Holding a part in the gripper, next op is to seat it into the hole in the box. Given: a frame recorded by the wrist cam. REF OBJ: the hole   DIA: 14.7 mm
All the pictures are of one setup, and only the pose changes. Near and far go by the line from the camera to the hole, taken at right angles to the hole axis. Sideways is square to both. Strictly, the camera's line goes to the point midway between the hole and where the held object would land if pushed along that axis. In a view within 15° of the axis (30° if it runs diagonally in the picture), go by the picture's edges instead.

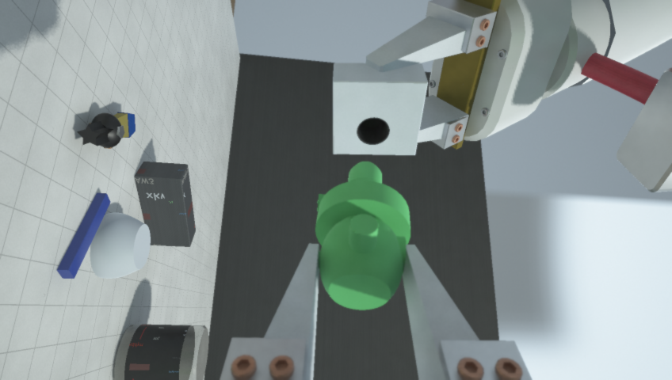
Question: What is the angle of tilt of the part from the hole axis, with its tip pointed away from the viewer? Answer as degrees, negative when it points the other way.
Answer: 0.8

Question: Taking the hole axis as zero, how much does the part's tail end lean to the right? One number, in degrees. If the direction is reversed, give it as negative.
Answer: -3.6

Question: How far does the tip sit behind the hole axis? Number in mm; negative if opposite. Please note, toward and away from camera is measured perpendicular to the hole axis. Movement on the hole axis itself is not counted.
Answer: 3
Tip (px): (365, 170)
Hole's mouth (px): (373, 131)
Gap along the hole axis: 26 mm

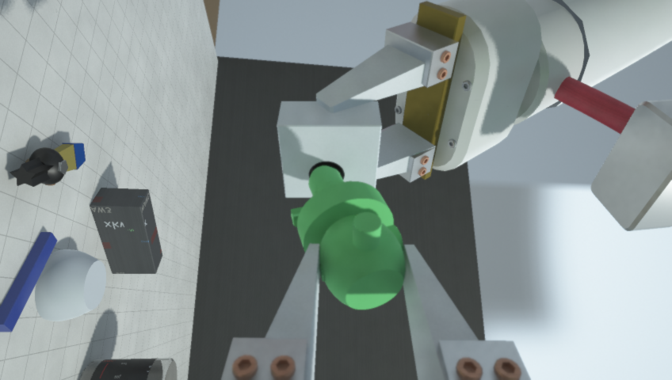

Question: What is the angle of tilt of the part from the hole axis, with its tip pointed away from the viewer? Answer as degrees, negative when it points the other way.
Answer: 3.6

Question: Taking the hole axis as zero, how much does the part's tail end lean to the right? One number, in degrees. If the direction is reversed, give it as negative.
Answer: 16.9

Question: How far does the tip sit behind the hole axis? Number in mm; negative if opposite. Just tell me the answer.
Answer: -1
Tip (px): (322, 175)
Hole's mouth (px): (326, 175)
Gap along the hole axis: 2 mm

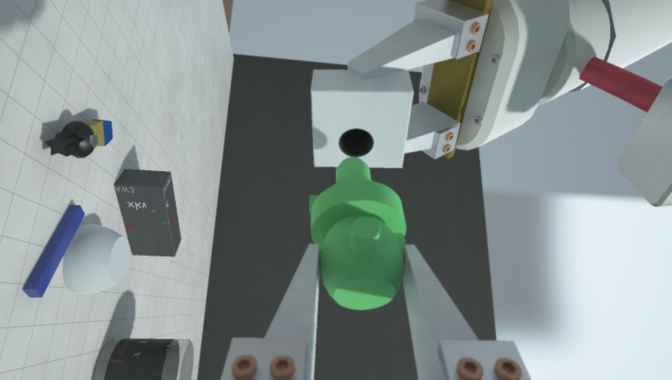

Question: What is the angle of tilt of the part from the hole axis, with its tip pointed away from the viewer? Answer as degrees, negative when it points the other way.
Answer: -2.8

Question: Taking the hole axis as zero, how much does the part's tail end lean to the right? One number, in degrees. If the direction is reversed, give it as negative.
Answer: 3.1

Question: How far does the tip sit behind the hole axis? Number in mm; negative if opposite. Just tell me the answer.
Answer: 4
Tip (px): (352, 166)
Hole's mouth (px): (356, 143)
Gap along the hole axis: 12 mm

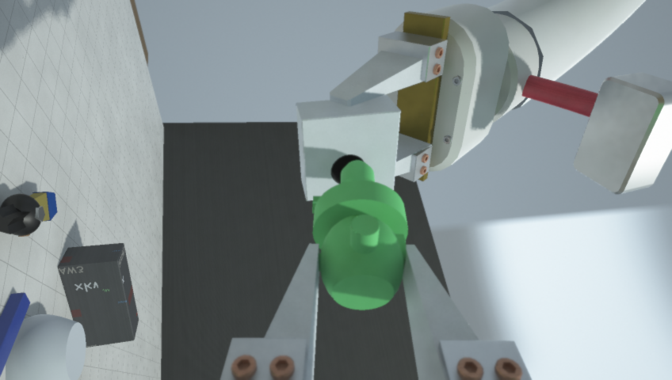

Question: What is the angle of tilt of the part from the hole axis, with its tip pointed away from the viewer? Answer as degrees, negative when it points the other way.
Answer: -3.4

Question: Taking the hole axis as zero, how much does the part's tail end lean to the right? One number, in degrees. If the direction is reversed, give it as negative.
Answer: -14.1
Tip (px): (357, 169)
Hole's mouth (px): (348, 170)
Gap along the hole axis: 3 mm

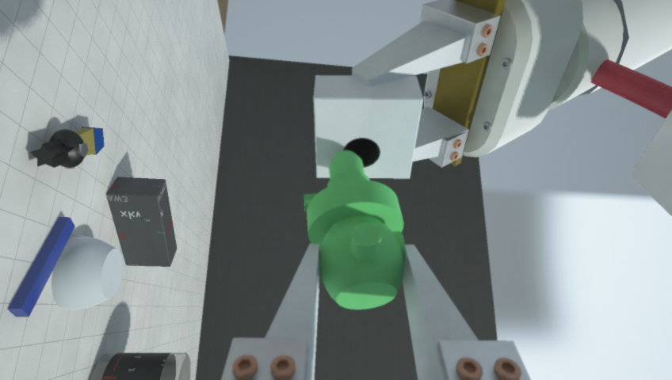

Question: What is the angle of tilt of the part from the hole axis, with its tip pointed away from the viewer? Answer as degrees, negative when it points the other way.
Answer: -8.4

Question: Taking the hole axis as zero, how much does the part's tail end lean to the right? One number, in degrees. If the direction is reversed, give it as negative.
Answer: 5.9

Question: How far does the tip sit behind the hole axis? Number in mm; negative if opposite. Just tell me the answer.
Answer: 2
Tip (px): (344, 159)
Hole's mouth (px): (361, 153)
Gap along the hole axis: 1 mm

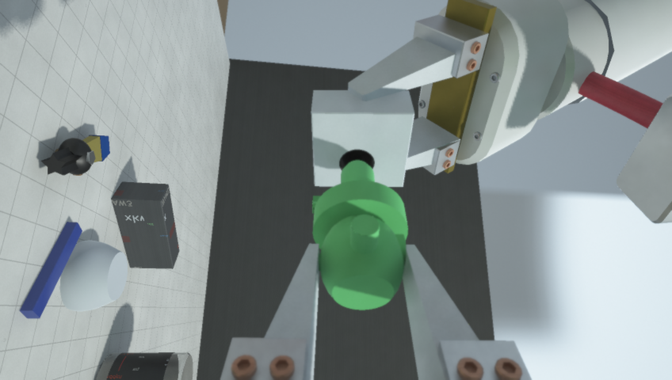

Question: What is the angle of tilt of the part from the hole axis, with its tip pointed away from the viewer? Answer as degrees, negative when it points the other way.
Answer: 0.0

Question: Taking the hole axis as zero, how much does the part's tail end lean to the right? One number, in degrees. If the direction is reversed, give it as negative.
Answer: 0.0

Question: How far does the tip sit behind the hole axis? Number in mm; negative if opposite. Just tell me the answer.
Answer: 0
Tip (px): (357, 169)
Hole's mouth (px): (356, 163)
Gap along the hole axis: 4 mm

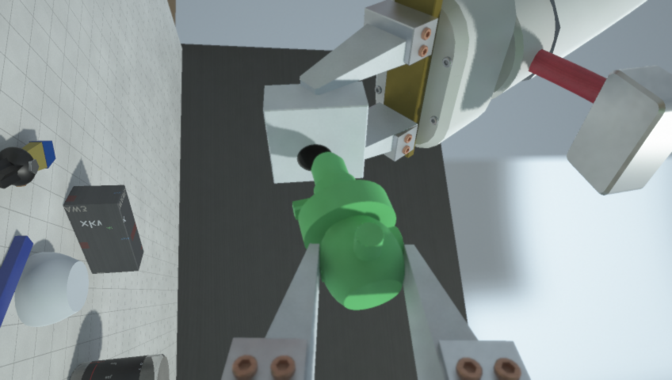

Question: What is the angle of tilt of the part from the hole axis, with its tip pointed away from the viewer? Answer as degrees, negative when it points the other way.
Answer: -5.6

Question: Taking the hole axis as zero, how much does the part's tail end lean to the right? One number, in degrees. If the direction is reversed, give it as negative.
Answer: 9.6

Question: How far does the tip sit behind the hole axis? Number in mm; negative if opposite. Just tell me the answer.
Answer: -4
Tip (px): (325, 161)
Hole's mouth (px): (315, 158)
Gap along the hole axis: 7 mm

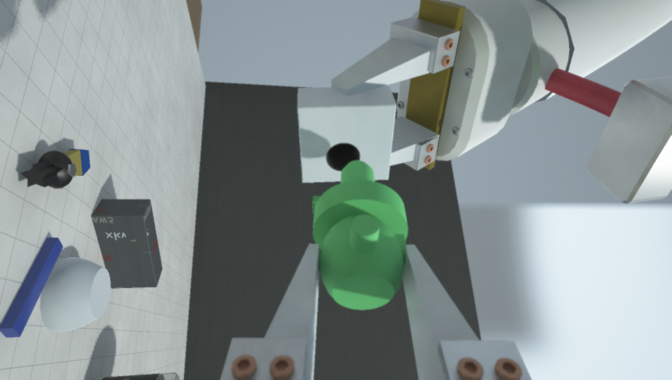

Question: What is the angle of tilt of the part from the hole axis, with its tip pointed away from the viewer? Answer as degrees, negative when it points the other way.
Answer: -2.6

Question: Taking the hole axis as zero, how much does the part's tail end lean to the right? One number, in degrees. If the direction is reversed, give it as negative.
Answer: -4.6
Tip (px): (357, 169)
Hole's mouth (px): (343, 157)
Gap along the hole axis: 11 mm
